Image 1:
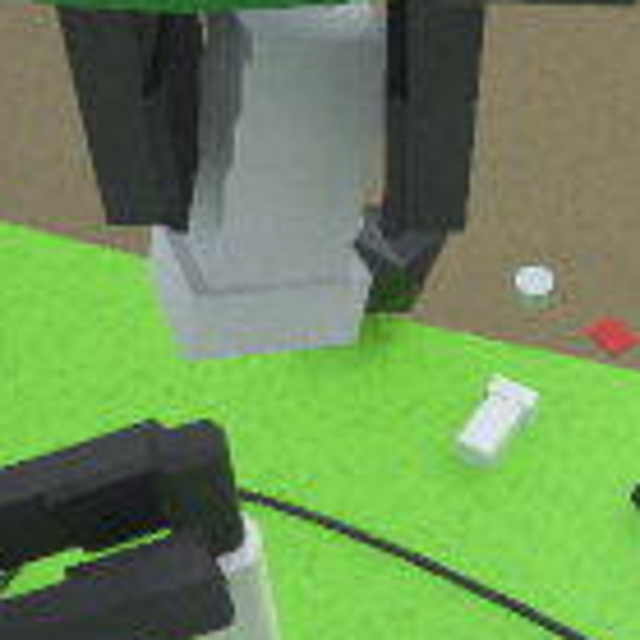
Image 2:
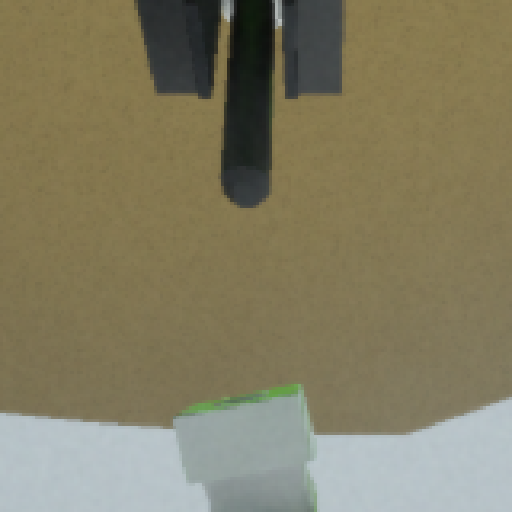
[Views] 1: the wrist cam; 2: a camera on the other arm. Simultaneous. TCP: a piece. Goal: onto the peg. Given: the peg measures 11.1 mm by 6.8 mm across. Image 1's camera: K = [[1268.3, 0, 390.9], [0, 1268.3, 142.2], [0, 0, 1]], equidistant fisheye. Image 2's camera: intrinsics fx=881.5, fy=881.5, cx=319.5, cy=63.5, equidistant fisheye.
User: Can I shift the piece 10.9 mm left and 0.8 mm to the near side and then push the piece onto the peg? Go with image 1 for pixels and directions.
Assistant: Not yet. Swing the piece's back end 15° left and 15° to the near side, pivoting on its leading end. Then make that move, and push it straight on.
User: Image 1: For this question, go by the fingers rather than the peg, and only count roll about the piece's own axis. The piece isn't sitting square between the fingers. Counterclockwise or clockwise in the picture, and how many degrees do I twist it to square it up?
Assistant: Clockwise, 25°
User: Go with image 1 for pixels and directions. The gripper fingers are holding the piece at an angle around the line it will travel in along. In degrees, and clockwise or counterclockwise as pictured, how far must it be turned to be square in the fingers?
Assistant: 25 degrees, clockwise
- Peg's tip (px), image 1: [185, 439]
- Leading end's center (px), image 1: [250, 308]
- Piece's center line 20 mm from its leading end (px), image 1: [277, 162]
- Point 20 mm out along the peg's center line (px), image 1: [165, 358]
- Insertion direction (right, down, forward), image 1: [-0.01, 0.67, 0.74]
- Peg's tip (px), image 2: [244, 196]
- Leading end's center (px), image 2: [241, 399]
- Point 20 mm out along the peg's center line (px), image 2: [239, 334]
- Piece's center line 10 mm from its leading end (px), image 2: [257, 468]
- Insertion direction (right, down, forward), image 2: [0.00, -0.82, 0.57]
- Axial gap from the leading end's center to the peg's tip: 26.2 mm
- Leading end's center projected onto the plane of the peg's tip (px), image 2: [247, 228]
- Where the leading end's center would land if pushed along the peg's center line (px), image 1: [265, 419]
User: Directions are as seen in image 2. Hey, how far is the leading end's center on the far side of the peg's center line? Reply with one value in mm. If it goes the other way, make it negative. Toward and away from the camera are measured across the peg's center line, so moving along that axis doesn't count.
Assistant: 10.9
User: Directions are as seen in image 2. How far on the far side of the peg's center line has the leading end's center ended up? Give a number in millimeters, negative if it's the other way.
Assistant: 10.9
